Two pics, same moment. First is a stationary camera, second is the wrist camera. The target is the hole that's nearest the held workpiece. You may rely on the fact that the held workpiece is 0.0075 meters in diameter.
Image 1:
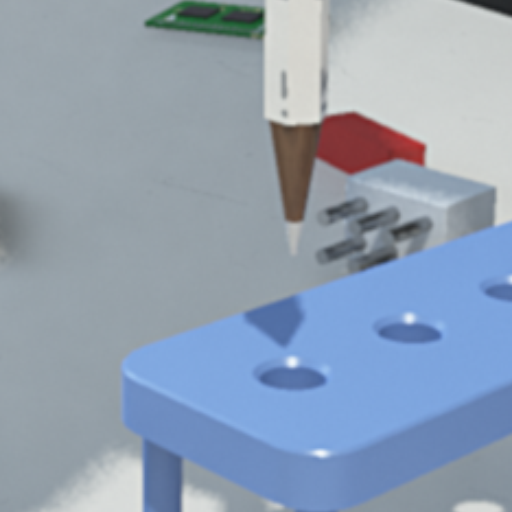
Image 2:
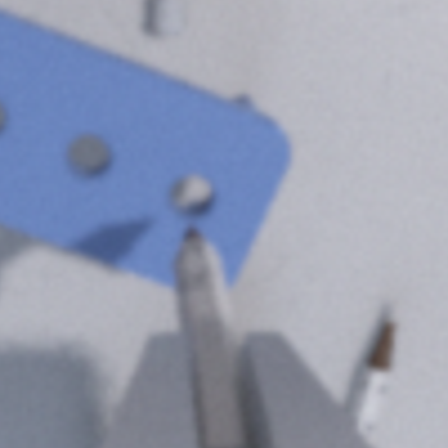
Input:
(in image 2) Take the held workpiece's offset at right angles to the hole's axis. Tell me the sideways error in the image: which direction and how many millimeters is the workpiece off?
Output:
Left, 0.9 mm
